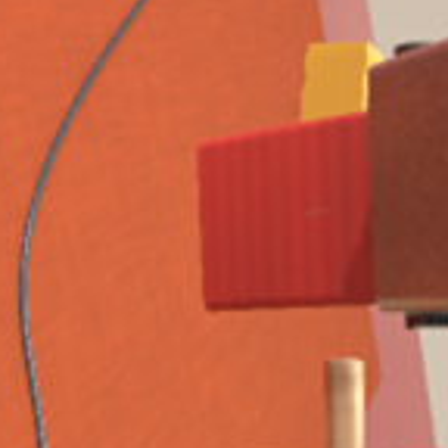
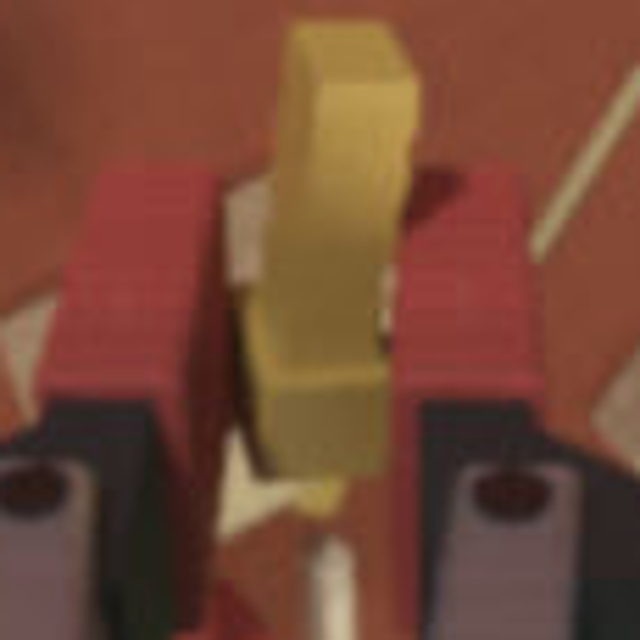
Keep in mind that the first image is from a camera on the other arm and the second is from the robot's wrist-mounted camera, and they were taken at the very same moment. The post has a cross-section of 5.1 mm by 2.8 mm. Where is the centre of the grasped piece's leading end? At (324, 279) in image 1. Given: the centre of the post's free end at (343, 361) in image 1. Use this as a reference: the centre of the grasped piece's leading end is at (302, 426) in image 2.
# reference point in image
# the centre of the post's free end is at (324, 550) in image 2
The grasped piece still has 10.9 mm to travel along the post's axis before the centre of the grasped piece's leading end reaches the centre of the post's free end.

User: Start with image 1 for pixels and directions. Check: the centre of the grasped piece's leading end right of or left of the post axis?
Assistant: left
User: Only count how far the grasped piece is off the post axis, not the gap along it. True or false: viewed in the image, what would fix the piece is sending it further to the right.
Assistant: True
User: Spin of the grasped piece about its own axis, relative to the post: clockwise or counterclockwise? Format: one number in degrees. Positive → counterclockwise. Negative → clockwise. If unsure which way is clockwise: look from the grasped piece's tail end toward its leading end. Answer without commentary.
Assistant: -17
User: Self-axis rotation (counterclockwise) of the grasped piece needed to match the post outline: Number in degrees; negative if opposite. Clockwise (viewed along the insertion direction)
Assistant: 17
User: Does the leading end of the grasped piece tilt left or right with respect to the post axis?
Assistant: left
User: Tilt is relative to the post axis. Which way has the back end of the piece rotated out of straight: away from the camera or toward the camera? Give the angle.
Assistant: Away from the camera, 7°
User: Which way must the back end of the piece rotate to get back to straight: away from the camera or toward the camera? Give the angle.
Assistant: Toward the camera, 7°
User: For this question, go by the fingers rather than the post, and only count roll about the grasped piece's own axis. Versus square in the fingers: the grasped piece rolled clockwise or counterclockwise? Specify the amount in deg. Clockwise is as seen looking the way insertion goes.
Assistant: counterclockwise, 17 degrees
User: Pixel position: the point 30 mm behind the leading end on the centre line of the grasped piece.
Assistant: (345, 62)
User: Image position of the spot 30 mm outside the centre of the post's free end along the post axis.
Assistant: (342, 134)
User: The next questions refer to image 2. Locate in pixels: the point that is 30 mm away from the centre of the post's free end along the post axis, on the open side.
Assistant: (307, 226)
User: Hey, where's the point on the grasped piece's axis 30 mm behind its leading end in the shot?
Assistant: (350, 74)
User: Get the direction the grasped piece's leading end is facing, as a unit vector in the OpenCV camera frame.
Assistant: [-0.14, 0.86, 0.49]
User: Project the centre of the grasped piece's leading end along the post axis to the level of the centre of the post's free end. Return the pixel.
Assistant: (309, 533)
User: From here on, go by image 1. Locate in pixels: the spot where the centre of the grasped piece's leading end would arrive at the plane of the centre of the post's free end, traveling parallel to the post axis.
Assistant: (325, 361)
